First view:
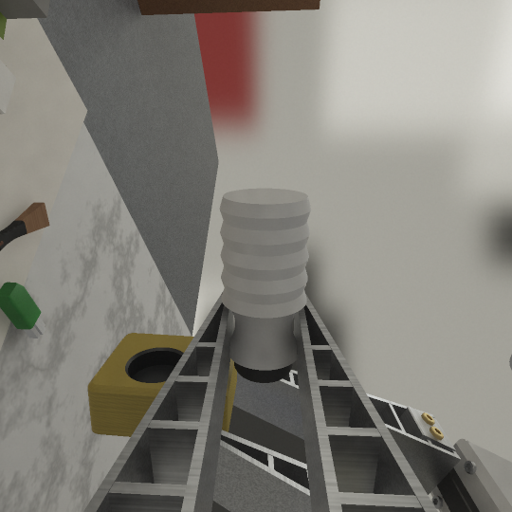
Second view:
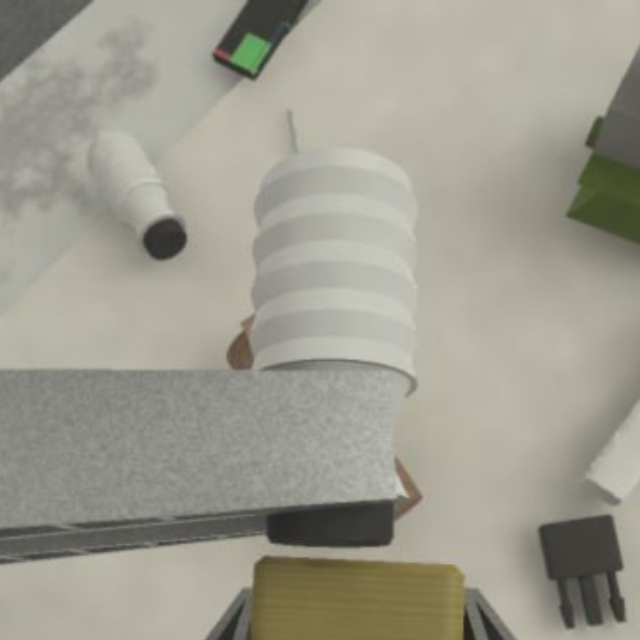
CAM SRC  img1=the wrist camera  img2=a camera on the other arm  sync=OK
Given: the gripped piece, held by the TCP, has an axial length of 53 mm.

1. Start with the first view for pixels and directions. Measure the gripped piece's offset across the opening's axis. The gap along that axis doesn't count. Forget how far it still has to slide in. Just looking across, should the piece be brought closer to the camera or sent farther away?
farther away
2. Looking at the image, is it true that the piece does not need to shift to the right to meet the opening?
Yes
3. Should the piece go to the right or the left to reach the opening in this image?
The left
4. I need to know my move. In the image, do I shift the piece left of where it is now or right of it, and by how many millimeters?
Left of it, 32.9 mm
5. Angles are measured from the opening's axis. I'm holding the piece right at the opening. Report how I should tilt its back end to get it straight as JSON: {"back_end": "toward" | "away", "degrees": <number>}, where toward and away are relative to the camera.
{"back_end": "away", "degrees": 2}
